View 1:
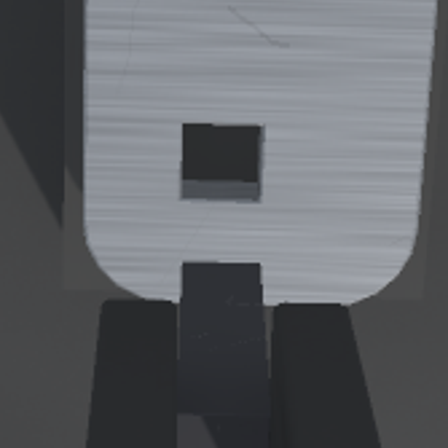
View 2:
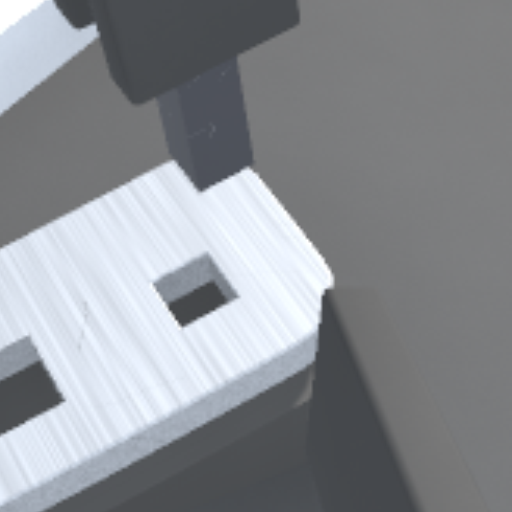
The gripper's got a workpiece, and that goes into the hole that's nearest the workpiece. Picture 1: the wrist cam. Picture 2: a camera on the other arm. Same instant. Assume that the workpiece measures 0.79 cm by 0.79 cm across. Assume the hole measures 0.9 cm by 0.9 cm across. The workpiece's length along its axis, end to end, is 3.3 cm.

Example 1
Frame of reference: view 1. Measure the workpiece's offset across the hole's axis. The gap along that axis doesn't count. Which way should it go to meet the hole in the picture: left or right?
Right

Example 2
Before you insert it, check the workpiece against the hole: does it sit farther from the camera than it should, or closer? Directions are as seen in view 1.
Farther

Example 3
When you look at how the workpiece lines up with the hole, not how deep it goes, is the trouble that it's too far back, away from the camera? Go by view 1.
Yes
